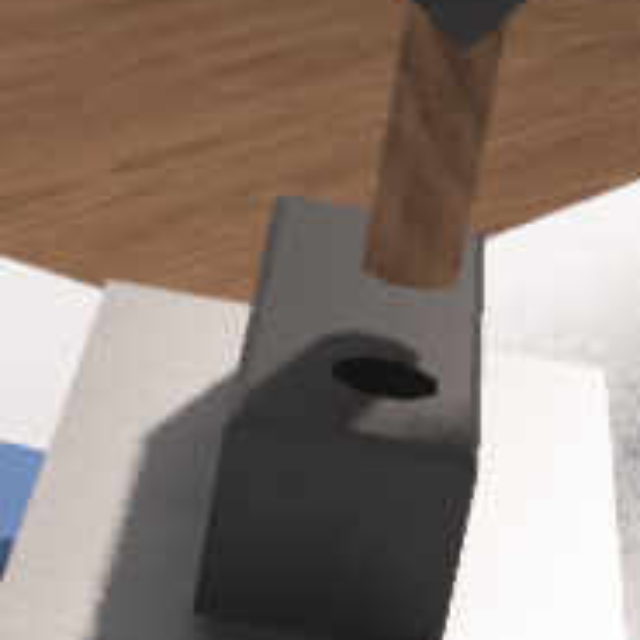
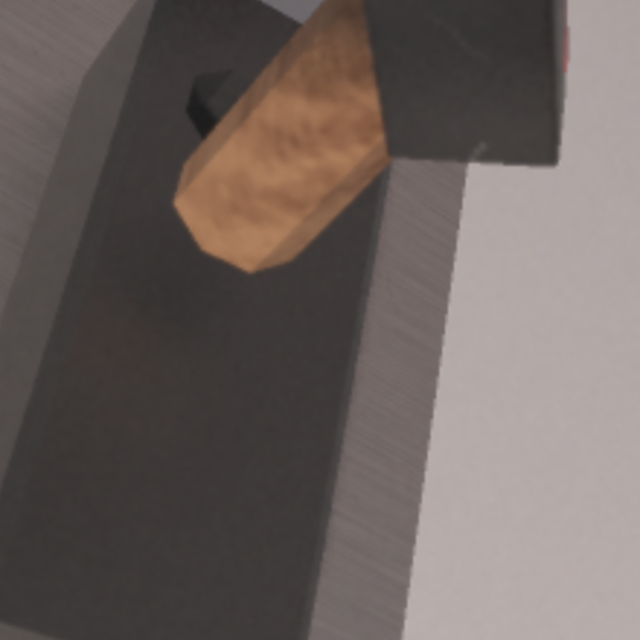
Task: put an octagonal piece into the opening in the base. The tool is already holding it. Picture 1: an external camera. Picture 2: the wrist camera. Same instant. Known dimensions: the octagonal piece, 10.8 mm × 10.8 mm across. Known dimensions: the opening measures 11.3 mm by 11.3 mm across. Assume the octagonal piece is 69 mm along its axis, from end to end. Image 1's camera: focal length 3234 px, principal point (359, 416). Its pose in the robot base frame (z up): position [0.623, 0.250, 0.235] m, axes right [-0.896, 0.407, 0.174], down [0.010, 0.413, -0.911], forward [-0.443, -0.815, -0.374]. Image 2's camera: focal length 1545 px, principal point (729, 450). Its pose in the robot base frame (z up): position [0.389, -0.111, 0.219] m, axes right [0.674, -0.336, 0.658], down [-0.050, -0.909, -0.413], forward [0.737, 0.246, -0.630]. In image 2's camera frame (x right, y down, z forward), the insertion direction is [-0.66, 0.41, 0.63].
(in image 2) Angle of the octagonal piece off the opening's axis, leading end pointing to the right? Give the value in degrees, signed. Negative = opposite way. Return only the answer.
-0.5

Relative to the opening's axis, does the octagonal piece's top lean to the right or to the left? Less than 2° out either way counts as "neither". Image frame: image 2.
neither

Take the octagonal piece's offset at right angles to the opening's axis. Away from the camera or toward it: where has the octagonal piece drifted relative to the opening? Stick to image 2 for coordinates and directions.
Toward it

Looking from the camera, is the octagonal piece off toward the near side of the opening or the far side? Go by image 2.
Near side

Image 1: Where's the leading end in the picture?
(409, 271)

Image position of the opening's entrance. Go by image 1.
(385, 378)

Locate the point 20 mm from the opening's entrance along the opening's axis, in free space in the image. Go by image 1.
(419, 204)

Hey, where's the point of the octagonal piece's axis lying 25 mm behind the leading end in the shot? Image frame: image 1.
(449, 57)

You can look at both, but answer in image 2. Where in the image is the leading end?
(238, 213)

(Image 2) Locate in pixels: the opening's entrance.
(246, 123)

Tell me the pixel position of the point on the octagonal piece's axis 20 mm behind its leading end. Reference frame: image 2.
(358, 82)

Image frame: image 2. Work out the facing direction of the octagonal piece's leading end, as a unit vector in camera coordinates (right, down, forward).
[-0.67, 0.41, 0.62]

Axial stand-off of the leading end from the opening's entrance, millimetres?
6.7 mm

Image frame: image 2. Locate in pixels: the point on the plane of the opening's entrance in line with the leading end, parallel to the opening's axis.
(203, 251)

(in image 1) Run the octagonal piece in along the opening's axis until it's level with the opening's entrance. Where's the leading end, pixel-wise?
(398, 326)
